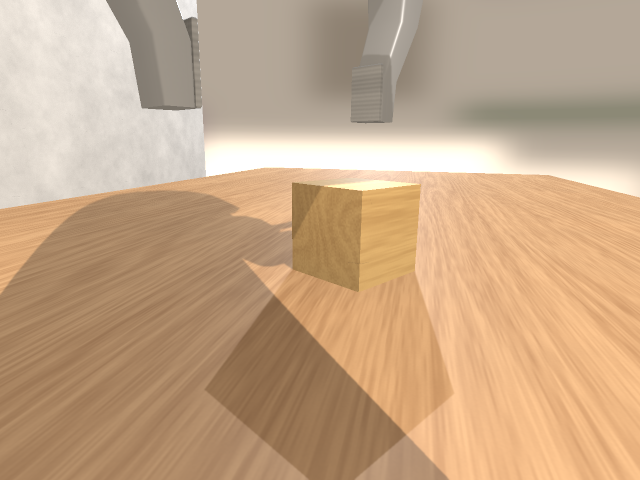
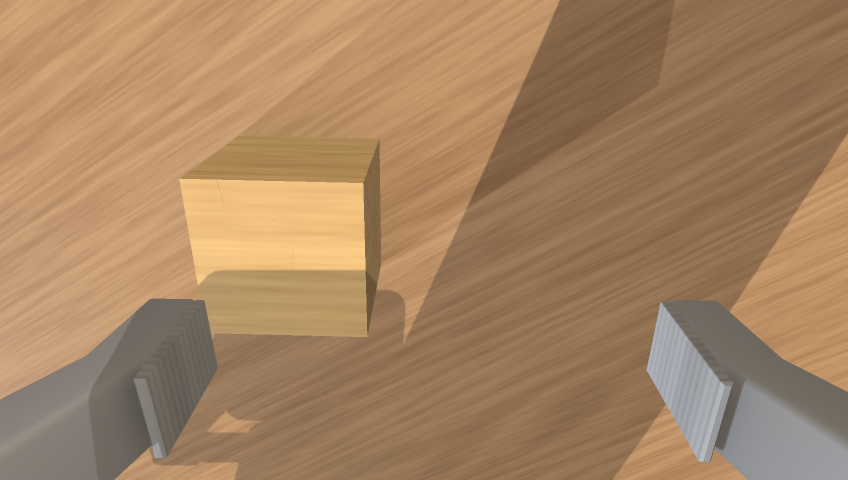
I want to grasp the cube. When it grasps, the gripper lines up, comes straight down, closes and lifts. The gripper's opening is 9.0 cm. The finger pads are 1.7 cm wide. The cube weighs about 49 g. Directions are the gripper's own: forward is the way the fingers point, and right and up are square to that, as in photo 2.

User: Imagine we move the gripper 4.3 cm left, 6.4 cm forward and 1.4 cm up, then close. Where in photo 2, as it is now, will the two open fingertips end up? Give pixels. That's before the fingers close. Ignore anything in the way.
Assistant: (141, 175) and (437, 174)

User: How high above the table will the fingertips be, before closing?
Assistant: 0.8 cm

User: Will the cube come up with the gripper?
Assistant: Yes.

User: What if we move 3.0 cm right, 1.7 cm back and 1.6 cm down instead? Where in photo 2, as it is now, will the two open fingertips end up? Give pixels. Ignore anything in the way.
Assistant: (353, 456) and (834, 459)

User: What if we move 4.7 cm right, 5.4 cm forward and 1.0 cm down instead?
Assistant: (439, 262) and (738, 262)
